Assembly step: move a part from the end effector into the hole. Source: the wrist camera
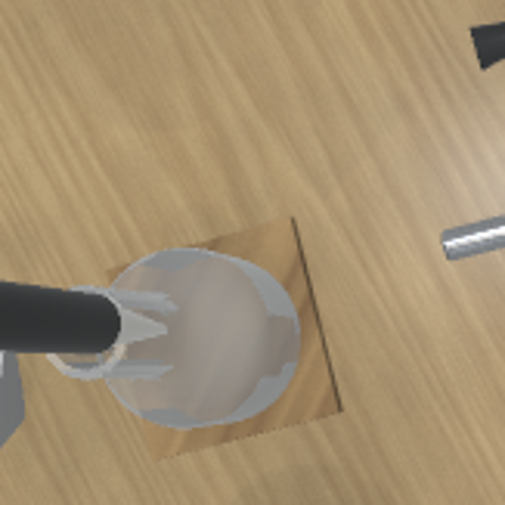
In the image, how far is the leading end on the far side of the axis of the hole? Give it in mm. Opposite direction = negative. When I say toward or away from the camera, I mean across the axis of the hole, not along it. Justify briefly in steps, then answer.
Leading end at (163, 329), hole at (83, 332)
Gap along the axis ≈ 1.3 mm
Pushed straight in, it lands at (166, 329)
Its miss has a component of 81.8 px towards the camera
Scale that way ≈ 5.92 px/mm
Offset = 81.8 / 5.92 = 13.8 mm
So: -13.8
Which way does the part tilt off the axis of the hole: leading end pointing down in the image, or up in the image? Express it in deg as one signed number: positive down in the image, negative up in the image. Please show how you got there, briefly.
Leading end at (163, 329)
50 mm back along its center line: (12, 317)
If it were straight, that would be at (11, 318)
The difference has a component of 1.5 px up in the image
At about 8.43 px/mm, that's 1.5 / 8.43 = 0.2 mm
Its rear end leans asin(0.2 / 50) = 0° that way
So: 0
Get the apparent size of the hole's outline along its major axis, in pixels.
75
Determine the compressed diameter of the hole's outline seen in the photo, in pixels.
70
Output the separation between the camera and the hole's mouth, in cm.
21.1 cm
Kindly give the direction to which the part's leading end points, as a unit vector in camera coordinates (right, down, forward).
[0.20, 0.04, 0.98]
